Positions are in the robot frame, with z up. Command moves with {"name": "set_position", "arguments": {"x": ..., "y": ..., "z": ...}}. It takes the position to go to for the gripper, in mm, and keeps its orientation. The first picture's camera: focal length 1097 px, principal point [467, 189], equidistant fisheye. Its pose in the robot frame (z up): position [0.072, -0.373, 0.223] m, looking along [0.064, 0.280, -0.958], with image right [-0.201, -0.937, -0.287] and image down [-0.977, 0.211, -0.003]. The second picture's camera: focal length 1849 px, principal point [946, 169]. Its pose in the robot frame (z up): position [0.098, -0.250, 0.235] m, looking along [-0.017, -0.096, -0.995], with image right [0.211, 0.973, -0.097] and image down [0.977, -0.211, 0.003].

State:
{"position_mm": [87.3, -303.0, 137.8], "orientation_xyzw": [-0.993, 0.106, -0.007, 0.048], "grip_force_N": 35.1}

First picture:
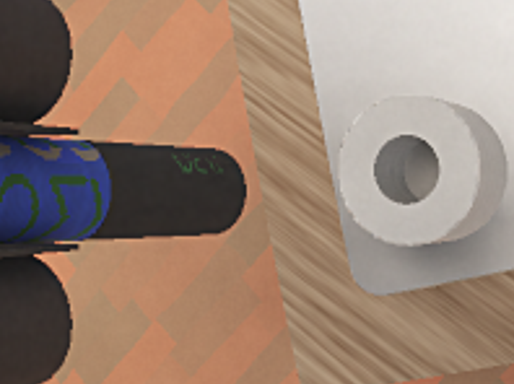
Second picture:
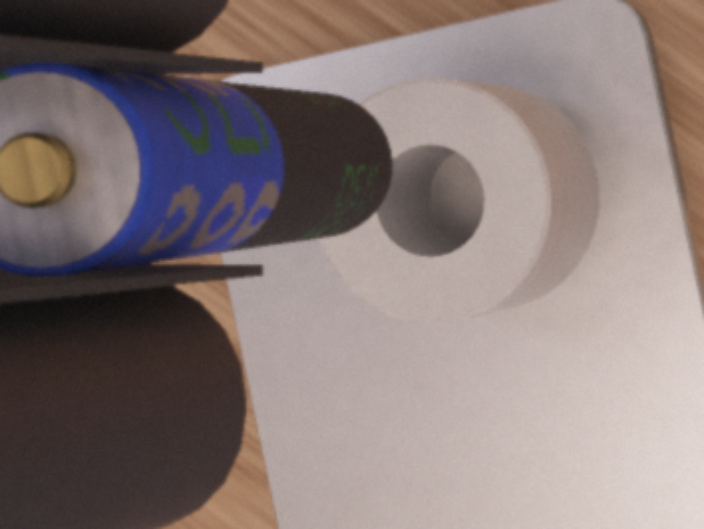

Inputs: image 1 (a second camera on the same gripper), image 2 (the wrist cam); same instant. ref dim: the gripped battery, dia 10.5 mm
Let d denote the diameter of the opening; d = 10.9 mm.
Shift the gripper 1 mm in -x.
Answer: {"name": "set_position", "arguments": {"x": 86.3, "y": -303.0, "z": 137.8}}

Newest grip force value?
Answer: 35.1 N
